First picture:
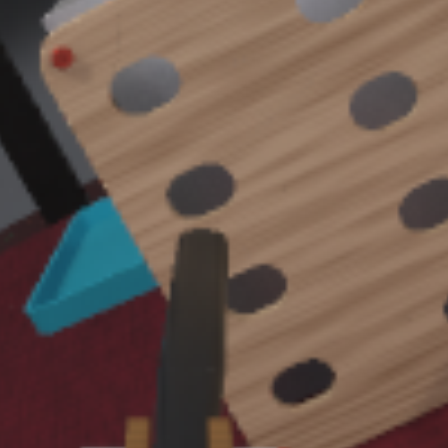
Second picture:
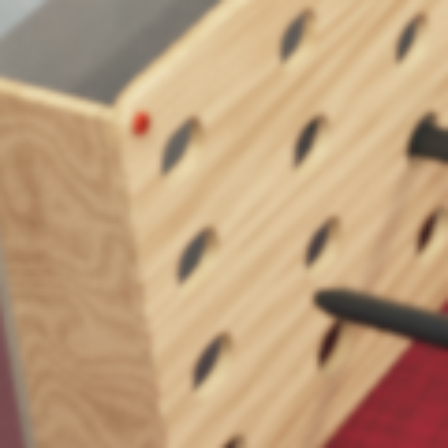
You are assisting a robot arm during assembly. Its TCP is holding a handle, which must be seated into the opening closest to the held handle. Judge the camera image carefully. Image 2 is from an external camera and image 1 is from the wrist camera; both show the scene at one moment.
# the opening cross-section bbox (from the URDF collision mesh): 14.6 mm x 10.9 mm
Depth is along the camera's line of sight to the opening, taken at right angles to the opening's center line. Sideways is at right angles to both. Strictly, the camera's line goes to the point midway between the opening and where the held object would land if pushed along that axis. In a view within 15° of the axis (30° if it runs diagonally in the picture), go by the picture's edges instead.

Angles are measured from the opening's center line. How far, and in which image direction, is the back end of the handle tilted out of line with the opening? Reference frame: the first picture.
2° to the left
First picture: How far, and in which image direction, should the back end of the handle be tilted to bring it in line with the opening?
2° to the right
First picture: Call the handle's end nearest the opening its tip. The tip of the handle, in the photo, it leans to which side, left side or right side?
right
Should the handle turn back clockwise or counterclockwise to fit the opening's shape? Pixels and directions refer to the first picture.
counterclockwise
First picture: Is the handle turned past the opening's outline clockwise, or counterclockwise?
clockwise
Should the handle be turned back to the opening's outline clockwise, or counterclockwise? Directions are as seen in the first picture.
counterclockwise
